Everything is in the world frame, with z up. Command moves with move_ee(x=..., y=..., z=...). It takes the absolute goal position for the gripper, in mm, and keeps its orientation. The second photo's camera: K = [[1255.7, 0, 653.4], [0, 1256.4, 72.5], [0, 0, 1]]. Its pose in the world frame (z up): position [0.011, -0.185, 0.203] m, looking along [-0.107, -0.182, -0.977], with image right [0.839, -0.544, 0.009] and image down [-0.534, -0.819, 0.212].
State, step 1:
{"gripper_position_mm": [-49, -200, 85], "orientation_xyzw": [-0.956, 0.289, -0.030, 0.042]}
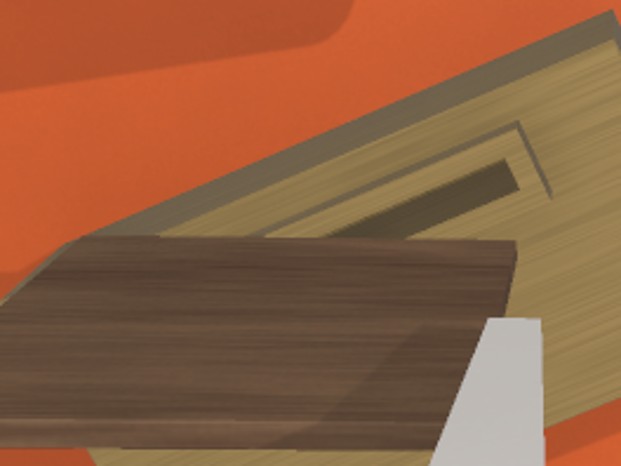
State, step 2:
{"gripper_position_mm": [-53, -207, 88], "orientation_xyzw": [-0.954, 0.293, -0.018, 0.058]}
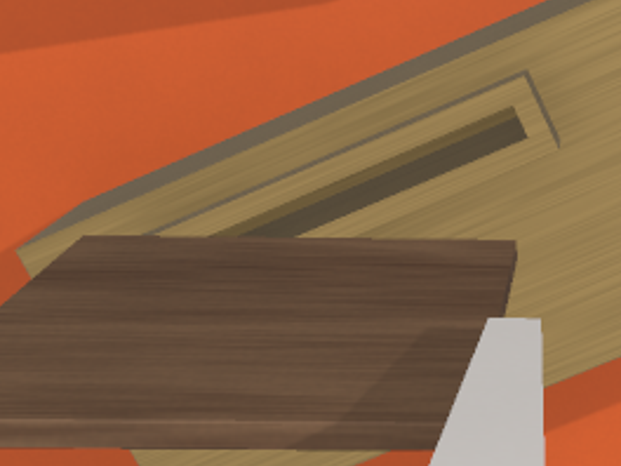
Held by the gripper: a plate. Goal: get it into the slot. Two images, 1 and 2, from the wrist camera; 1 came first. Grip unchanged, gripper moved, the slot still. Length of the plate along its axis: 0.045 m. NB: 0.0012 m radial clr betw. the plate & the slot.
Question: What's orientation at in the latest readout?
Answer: [-0.954, 0.293, -0.018, 0.058]
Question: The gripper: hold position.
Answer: move_ee(x=-53, y=-207, z=88)
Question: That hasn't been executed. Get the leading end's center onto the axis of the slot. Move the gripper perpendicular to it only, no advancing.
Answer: move_ee(x=-54, y=-208, z=88)
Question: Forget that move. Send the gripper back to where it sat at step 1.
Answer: move_ee(x=-49, y=-200, z=85)
